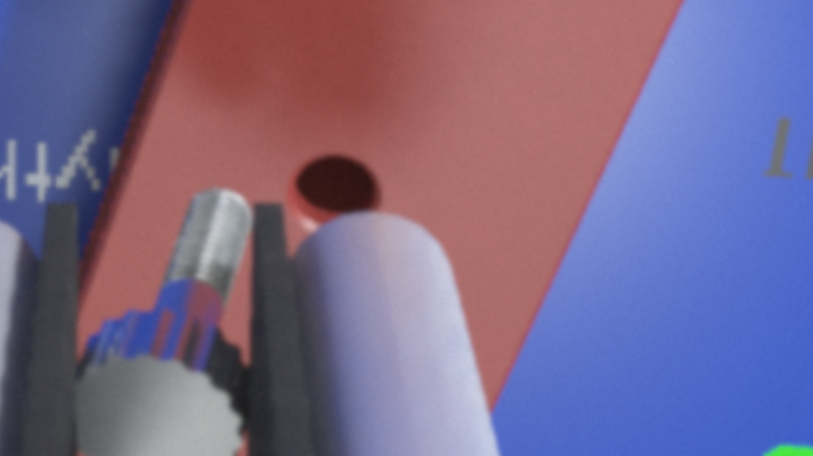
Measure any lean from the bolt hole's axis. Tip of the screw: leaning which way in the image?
Right
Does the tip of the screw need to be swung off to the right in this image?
No.
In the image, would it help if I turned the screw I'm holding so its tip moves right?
No
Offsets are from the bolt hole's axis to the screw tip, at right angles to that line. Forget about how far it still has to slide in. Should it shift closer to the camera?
No
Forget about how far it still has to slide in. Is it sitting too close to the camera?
Yes
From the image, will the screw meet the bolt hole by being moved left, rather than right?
No
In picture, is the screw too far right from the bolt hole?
No
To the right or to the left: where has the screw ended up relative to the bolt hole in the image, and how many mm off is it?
To the left, 6.9 mm
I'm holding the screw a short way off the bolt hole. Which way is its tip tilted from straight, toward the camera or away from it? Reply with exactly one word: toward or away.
toward
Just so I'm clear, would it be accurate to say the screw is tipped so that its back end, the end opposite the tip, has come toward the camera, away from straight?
No
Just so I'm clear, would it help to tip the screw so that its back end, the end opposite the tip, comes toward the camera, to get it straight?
Yes
